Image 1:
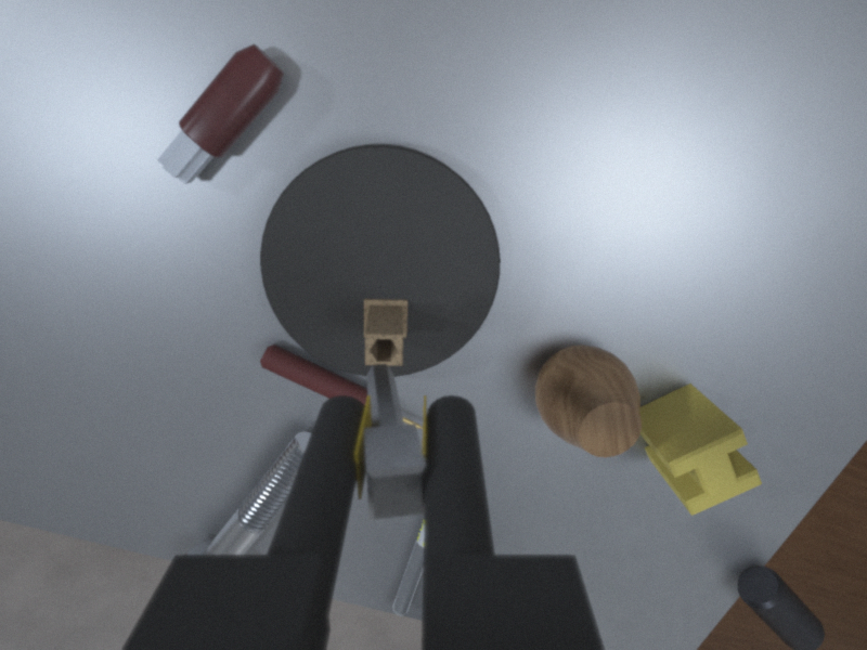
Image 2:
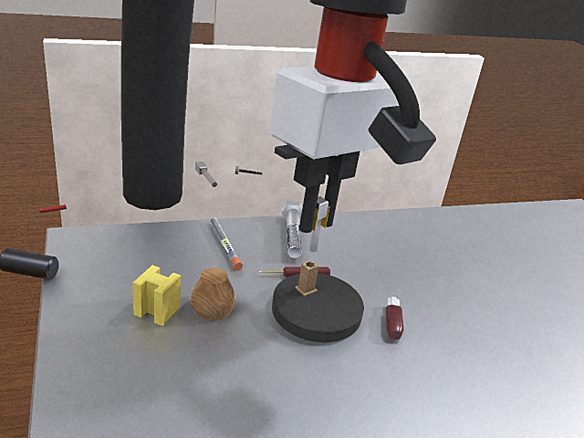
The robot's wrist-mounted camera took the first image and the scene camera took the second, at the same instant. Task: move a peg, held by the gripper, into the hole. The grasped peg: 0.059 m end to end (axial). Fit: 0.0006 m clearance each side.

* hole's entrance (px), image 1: (383, 350)
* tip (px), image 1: (380, 374)
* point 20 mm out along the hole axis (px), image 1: (382, 377)
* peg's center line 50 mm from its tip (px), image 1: (393, 469)
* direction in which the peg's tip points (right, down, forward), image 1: [-0.16, -0.31, 0.94]
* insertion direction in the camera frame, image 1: [-0.07, -0.36, 0.93]
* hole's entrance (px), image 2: (310, 264)
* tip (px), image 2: (313, 249)
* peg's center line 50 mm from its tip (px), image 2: (318, 208)
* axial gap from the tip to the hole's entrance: 17.6 mm
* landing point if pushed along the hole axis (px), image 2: (310, 264)
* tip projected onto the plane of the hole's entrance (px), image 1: (381, 351)
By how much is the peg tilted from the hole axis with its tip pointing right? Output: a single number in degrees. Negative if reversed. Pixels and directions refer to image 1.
-5
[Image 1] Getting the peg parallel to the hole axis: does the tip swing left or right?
right
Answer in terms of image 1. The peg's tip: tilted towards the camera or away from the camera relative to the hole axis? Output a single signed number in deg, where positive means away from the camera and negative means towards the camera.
4
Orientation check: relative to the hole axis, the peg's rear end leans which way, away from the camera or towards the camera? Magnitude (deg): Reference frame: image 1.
towards, 4°
